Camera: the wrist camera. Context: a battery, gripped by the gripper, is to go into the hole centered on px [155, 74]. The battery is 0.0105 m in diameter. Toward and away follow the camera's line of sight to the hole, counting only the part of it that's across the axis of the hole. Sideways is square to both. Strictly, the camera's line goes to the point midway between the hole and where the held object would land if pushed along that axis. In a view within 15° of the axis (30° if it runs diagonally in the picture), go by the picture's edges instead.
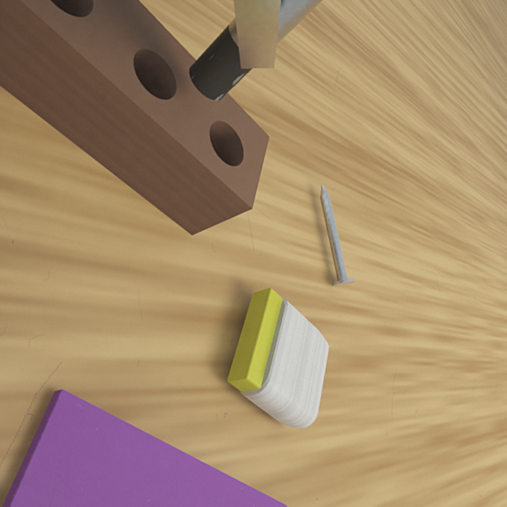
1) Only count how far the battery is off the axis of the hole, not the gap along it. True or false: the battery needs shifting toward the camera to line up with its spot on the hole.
True
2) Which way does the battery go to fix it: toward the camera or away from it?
Toward the camera, 4.8 mm.
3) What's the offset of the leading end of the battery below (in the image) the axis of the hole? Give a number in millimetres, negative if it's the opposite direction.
+8.4
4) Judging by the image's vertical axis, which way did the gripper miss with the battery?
Down
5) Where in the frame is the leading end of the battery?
[205, 83]
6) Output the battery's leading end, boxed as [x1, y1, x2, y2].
[188, 66, 221, 100]
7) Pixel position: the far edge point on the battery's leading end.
[213, 77]
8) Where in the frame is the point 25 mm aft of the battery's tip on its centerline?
[276, 10]
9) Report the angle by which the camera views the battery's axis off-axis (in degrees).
59.8°
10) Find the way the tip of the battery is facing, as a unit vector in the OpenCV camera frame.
[-0.66, 0.43, 0.61]
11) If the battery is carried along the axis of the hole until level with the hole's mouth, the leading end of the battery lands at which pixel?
[185, 97]
